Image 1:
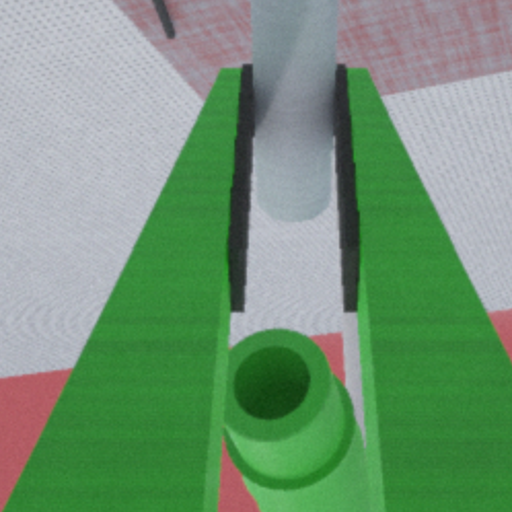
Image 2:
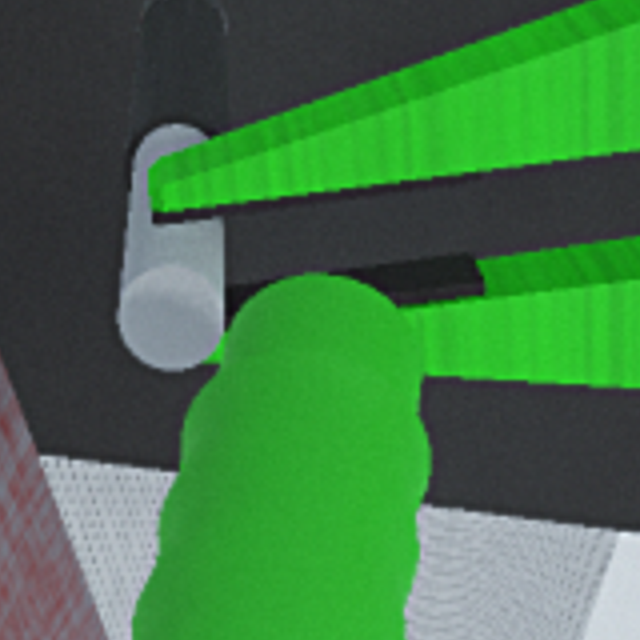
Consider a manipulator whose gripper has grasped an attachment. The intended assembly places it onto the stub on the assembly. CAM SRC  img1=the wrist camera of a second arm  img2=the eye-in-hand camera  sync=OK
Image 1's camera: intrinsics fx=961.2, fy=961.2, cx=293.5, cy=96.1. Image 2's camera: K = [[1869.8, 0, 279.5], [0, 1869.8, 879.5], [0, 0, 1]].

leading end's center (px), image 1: [271, 382]
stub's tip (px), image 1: [293, 195]
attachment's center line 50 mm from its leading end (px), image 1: [321, 498]
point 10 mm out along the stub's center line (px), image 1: [293, 242]
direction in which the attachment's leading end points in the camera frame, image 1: [-0.17, -0.66, -0.73]
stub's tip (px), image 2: [171, 319]
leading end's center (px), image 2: [323, 362]
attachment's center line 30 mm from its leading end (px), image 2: [284, 567]
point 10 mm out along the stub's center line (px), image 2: [170, 355]
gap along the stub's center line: 24.6 mm
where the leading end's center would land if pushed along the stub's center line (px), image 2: [311, 270]
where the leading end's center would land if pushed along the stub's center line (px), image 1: [269, 272]
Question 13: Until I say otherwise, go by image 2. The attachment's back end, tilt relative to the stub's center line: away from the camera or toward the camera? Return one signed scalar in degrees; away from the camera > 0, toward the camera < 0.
11
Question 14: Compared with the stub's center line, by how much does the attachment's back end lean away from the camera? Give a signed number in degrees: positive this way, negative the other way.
11
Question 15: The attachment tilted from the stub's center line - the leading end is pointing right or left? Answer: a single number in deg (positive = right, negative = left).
9
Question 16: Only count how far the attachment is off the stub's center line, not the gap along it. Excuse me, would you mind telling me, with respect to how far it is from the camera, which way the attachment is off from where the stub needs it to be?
Too near the camera
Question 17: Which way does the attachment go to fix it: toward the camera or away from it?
Away from the camera, 4.5 mm.
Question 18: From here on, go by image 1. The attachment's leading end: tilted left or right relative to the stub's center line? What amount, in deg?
left, 10 degrees
